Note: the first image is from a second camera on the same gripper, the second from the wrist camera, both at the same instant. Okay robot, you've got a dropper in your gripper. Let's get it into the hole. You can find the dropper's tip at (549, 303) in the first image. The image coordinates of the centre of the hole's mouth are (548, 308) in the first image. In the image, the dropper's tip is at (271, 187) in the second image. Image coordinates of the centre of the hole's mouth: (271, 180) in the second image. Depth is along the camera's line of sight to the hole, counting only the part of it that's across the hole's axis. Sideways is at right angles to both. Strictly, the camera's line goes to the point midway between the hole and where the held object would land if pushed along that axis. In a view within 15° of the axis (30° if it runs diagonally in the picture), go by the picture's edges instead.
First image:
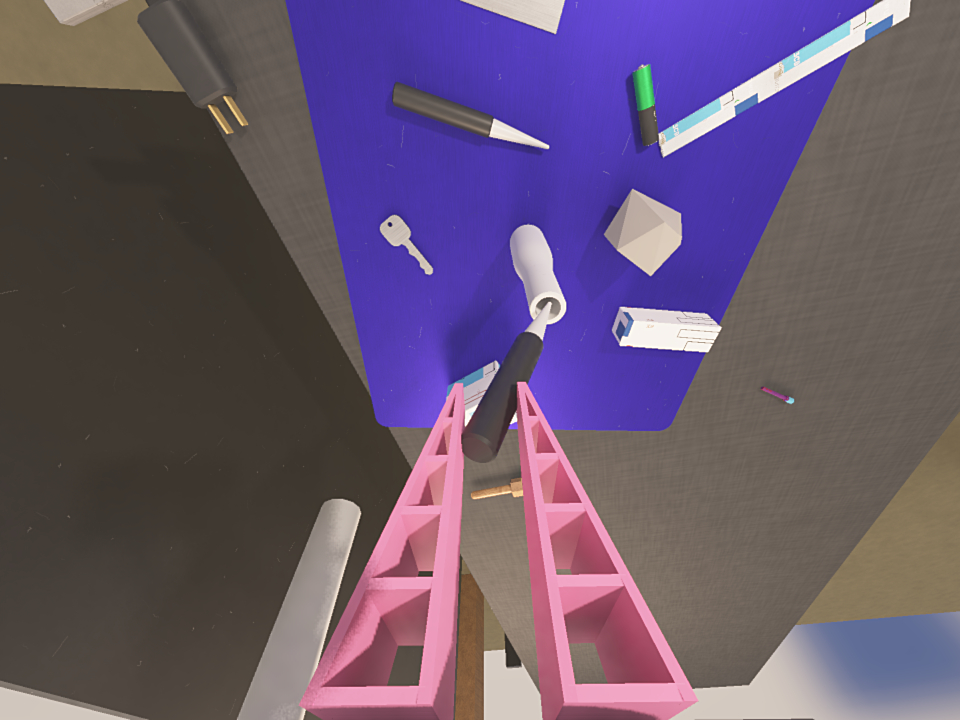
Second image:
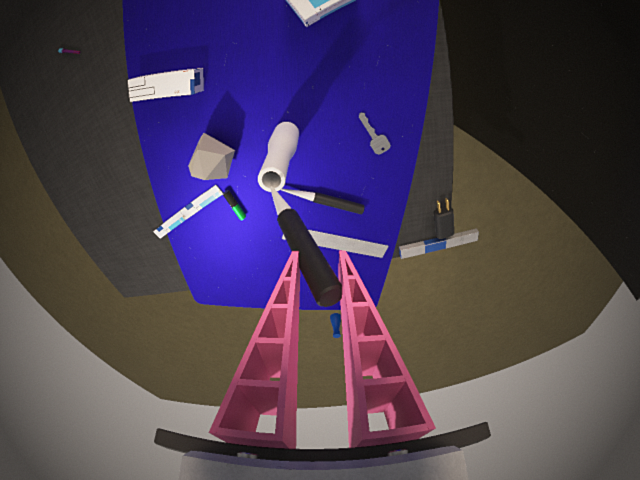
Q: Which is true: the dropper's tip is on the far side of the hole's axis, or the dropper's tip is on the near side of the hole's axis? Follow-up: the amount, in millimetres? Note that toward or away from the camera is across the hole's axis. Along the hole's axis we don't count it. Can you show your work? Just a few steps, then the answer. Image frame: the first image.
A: The first image: tip at (549, 303), hole at (548, 308)
The second image: tip at (271, 187), hole at (271, 180)
Let g be the gap along the axis, d the offset away from the first image's camera, and s the offset to the right in the first image
s ≈ 1.6 mm
In the first image it looks -2.3 mm out along the axis: 0.48 g + 0.88 d - 0.01 s = -2.3
In the second image it looks 5.3 mm out along the axis: 0.46 g - 0.66 d + 0.59 s = 5.3
Solving: g = 3.2 mm, d = -4.4 mm
Final answer: near side, 4.4 mm
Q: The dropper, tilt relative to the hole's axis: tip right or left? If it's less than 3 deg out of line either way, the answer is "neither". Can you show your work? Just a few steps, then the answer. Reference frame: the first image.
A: Tip at (549, 303)
50 mm back along its center line: (524, 352)
If it were straight, that would be at (566, 355)
The difference has a component of 38.9 px left
At about 2.32 px/mm, that's 38.9 / 2.32 = 16.8 mm
Its rear end leans asin(16.8 / 50) = 20° that way, so its tip points right
Final answer: right
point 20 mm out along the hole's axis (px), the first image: (553, 326)
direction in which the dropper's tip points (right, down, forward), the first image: [0.35, -0.56, 0.75]
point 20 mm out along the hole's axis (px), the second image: (267, 193)
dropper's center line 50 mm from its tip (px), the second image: (291, 224)
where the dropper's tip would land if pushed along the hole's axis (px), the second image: (272, 185)
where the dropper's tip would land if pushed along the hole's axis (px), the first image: (548, 301)
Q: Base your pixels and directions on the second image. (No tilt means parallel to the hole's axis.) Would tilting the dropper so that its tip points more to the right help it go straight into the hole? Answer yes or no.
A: yes
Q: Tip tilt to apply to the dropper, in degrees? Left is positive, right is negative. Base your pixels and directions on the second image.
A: -19°
